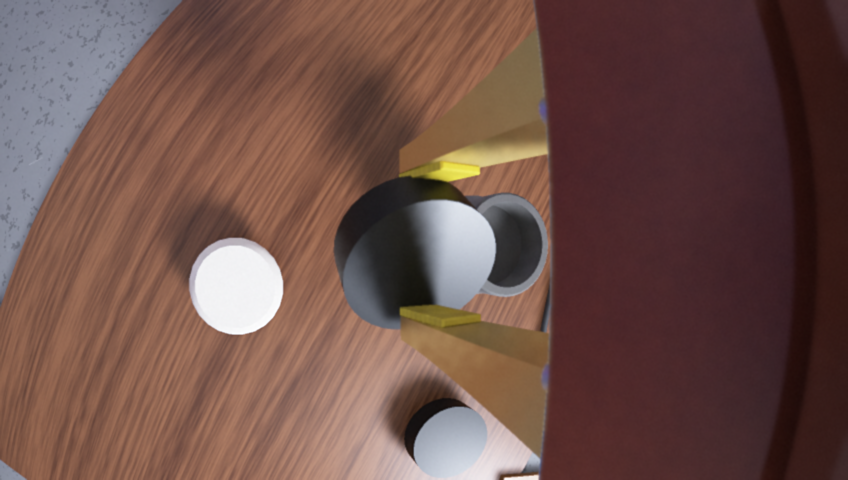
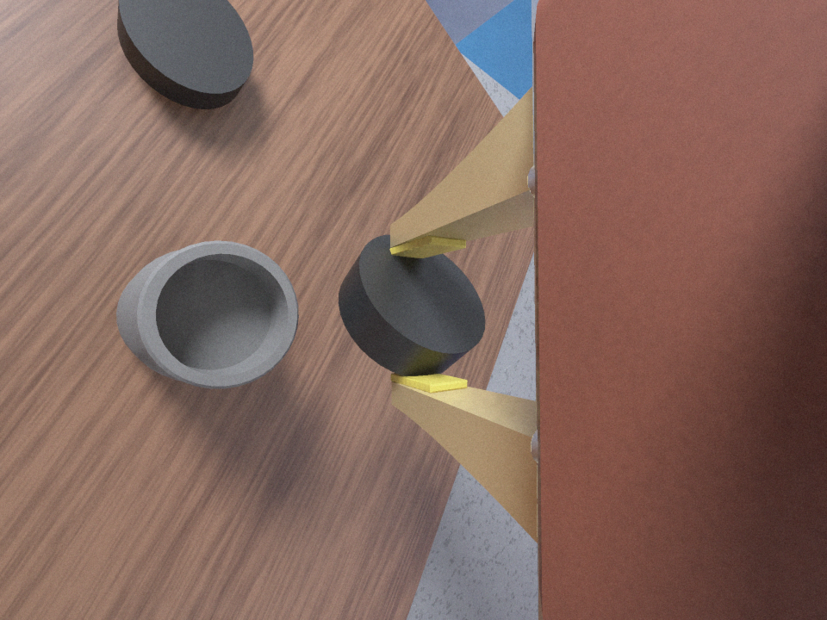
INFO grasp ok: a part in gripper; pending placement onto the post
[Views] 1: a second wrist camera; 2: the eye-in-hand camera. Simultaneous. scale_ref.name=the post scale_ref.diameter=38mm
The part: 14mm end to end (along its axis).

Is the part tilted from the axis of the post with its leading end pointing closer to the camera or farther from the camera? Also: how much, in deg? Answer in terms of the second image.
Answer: Farther, 1°
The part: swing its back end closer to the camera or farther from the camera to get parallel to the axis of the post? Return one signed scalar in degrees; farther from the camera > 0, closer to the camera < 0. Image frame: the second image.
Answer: 1
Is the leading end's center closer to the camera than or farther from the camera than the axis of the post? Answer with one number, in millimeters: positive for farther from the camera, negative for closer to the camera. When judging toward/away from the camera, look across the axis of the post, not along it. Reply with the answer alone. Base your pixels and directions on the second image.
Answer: 44.8
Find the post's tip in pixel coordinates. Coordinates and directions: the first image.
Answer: (509, 244)
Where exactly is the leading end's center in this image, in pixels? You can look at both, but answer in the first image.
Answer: (406, 241)
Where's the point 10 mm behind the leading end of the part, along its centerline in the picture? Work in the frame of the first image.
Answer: (418, 262)
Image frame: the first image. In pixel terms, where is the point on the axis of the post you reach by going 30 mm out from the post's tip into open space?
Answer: (565, 244)
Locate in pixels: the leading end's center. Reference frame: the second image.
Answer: (401, 317)
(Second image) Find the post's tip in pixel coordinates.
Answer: (228, 314)
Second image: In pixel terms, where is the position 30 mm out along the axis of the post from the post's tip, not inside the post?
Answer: (269, 313)
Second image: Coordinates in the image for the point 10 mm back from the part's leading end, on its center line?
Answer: (419, 297)
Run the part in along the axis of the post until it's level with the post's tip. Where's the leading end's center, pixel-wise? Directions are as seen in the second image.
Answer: (374, 317)
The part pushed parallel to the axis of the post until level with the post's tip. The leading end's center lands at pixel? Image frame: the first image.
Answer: (390, 242)
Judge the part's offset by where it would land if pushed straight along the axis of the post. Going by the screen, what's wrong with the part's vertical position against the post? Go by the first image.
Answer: It's high
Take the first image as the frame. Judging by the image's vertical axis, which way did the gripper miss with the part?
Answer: Up
